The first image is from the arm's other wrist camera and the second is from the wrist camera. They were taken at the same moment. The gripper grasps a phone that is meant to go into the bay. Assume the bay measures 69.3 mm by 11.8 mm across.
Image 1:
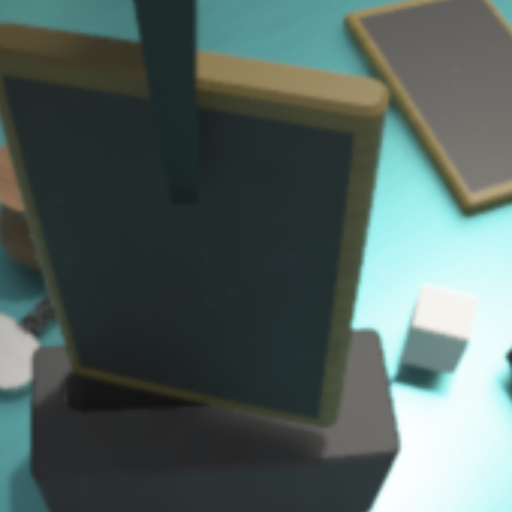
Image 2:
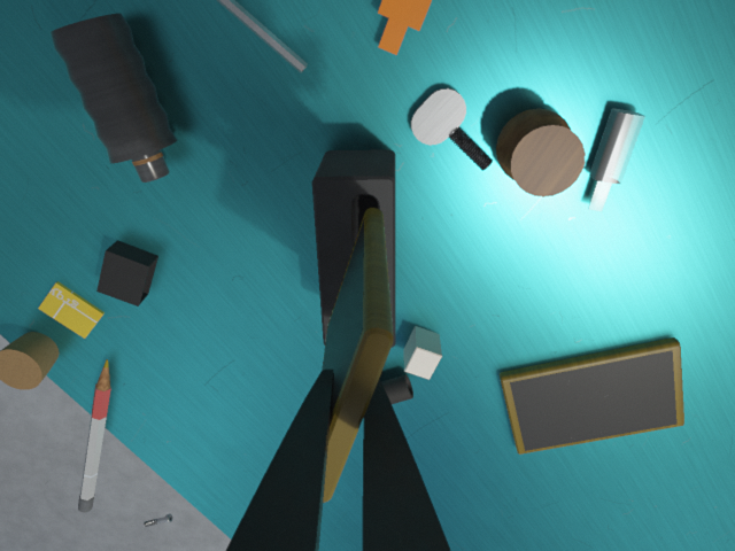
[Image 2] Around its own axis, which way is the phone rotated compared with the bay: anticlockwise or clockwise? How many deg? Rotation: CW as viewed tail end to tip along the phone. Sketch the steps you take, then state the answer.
Across its tip, its midline runs from (347, 271) to (360, 274)
Matched to the bay, that would run from (347, 273) to (360, 272)
So it's rolled about 19° clockwise
Answer: clockwise, 19°
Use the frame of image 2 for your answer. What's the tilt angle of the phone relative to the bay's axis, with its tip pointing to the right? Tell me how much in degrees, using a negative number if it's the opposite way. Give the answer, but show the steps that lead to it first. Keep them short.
Tip at (354, 273)
50 mm back along its center line: (351, 328)
If it were straight, that would be at (345, 332)
The difference has a component of 5.7 px to the right
At about 2.65 px/mm, that's 5.7 / 2.65 = 2.2 mm
Its tail end leans asin(2.2 / 50) = 3° that way, so its tip points to the left
Answer: -3
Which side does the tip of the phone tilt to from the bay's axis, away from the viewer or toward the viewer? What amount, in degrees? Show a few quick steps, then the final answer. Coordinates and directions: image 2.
Tip at (354, 273)
50 mm back along its center line: (351, 328)
If it were straight, that would be at (345, 332)
The difference has a component of 4.3 px toward the viewer
At about 2.23 px/mm, that's 4.3 / 2.23 = 1.9 mm
Its tail end leans asin(1.9 / 50) = 2° that way, so its tip points away from the viewer
Answer: away, 2°
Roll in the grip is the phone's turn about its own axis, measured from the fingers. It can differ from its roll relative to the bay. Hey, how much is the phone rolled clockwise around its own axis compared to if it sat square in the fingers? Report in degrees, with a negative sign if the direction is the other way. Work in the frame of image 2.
+17
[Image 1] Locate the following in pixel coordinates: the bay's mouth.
(200, 383)
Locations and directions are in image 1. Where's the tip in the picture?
(202, 389)
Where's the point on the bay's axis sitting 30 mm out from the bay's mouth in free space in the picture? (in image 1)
(199, 324)
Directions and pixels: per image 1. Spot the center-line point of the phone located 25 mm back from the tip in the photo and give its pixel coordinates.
(197, 334)
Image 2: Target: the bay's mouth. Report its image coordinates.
(366, 265)
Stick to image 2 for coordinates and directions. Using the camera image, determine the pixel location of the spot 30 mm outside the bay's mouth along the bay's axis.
(363, 296)
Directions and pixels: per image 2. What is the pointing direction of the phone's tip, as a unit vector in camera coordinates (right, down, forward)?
[0.00, -0.42, 0.91]
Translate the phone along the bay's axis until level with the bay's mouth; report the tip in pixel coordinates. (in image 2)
(355, 265)
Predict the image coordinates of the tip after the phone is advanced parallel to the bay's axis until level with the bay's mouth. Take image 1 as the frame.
(202, 403)
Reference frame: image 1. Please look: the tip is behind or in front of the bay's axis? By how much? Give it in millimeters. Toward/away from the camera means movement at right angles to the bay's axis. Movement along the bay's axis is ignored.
in front, 5.4 mm
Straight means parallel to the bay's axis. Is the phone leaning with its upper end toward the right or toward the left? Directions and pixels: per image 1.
Its upper end is leaning toward the left.
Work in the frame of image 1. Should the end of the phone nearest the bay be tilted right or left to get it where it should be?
left
